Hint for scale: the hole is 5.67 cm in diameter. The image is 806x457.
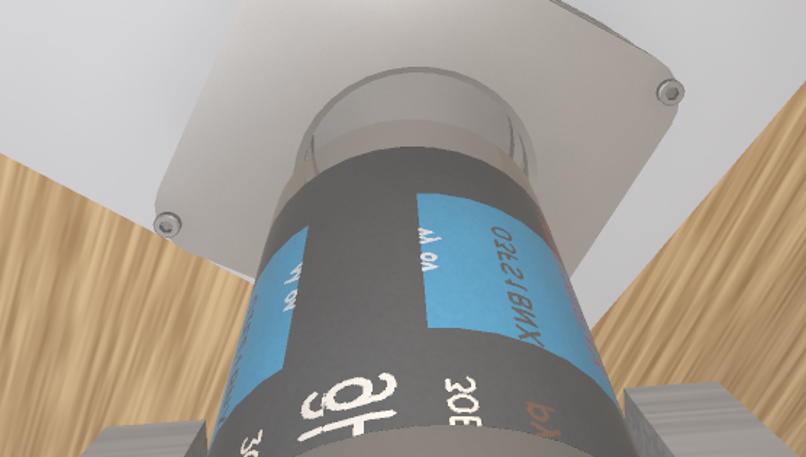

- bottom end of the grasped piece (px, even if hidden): (408, 235)
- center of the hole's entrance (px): (416, 184)
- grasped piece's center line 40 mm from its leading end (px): (416, 389)
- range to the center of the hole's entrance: 16.7 cm
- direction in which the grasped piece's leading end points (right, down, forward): [-0.06, -0.41, 0.91]
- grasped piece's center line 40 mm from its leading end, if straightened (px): (416, 369)
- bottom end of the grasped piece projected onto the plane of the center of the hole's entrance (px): (404, 177)
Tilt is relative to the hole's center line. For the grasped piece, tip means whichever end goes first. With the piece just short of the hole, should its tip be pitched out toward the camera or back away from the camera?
Back away from the camera
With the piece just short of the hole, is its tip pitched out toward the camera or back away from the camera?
Out toward the camera
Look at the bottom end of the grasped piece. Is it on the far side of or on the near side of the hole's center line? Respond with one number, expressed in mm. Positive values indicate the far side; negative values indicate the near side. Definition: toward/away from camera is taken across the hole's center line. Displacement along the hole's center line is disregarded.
-2
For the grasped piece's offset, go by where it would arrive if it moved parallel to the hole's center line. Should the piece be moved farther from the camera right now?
Yes
